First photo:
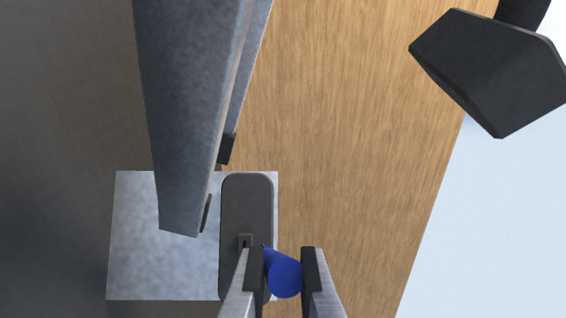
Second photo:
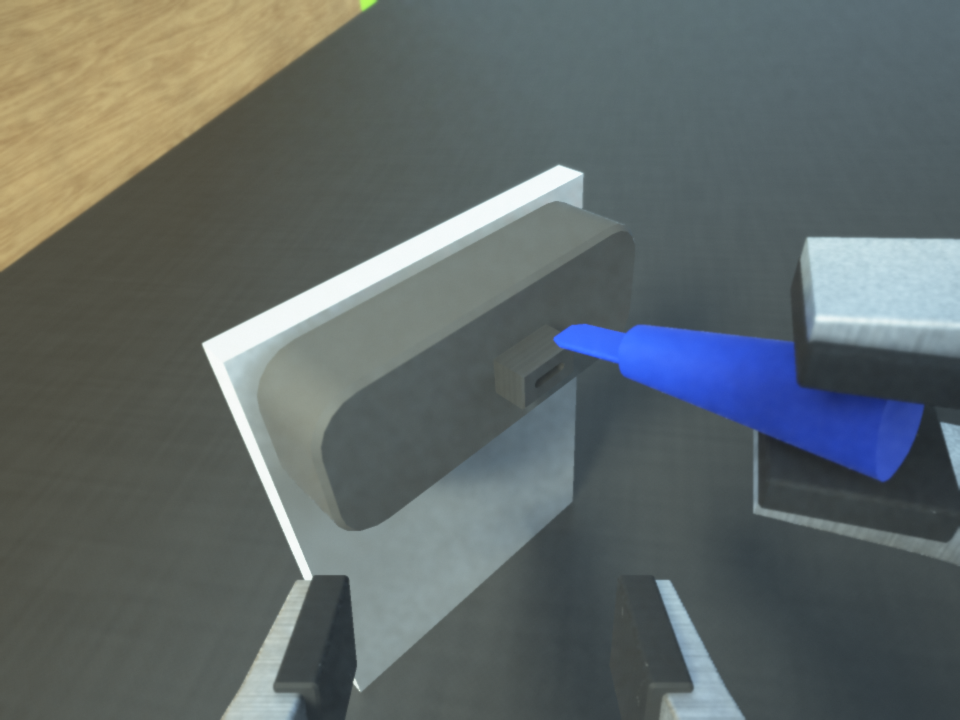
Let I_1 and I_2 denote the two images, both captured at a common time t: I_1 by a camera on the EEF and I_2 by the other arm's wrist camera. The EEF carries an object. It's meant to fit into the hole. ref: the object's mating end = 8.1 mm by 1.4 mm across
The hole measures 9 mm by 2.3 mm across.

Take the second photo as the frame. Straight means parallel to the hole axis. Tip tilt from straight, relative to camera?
11° away from the camera.

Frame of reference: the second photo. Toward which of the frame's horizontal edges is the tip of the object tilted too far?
Toward the bottom edge

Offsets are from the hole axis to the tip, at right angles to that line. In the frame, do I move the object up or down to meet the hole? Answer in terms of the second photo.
down

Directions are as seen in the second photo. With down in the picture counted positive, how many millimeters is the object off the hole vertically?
-8.5 mm

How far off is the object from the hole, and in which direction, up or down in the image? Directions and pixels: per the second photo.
8.5 mm up

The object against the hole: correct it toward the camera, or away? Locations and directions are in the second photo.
away
